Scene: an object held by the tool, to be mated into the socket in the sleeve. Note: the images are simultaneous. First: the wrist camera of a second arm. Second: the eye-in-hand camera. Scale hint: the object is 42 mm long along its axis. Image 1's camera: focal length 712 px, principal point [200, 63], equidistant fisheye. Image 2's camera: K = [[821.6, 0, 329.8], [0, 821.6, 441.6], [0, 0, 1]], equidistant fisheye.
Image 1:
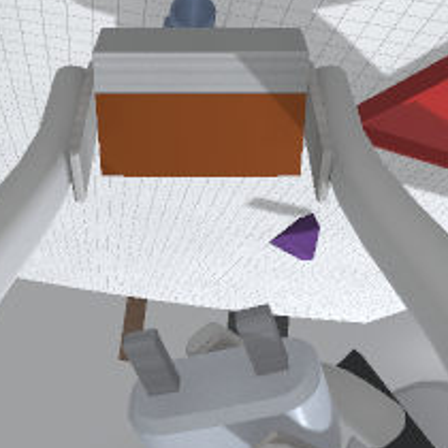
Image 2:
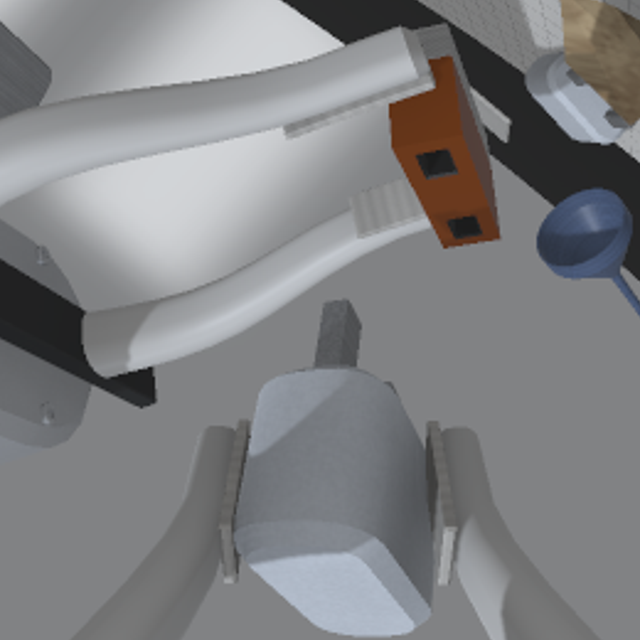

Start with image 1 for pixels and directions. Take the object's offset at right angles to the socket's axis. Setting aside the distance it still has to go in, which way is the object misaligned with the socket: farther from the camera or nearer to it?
Nearer

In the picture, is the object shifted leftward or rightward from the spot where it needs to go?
It's shifted leftward.

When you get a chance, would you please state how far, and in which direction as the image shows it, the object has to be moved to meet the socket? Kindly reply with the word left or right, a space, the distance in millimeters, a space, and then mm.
right 1.4 mm

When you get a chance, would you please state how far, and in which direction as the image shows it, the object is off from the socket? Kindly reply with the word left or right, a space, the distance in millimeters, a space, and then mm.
left 1.4 mm

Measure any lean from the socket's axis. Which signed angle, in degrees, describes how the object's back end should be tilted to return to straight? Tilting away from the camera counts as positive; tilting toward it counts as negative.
+3°

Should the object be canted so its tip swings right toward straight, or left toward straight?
Right

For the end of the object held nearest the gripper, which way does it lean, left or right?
right

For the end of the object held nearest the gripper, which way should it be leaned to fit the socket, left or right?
left
